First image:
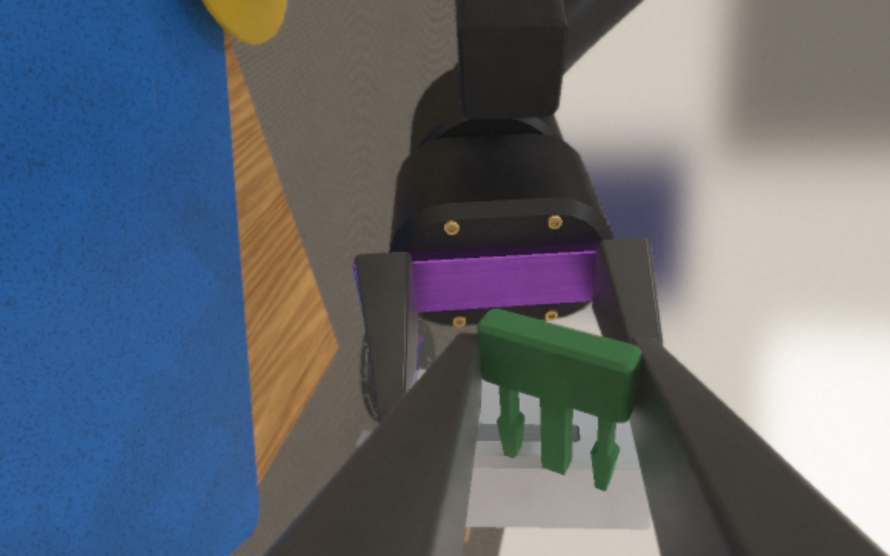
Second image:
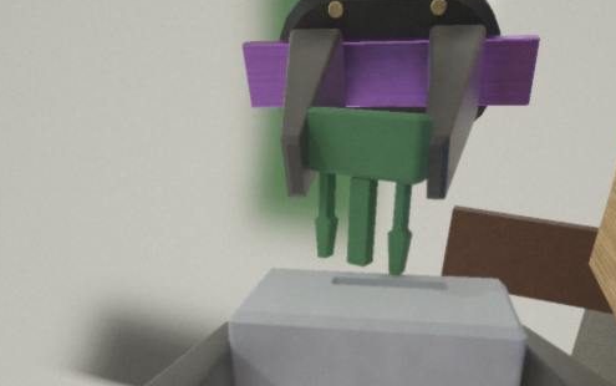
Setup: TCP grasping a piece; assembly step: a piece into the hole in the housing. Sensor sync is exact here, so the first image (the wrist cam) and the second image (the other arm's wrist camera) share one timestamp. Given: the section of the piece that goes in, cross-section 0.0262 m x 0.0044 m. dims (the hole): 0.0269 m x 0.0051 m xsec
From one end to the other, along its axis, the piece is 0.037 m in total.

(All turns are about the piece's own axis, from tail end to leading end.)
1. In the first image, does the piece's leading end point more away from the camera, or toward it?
away
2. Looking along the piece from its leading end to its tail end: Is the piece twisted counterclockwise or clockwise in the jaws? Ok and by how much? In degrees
24.4° counterclockwise
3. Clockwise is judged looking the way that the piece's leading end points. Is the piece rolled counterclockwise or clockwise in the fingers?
clockwise
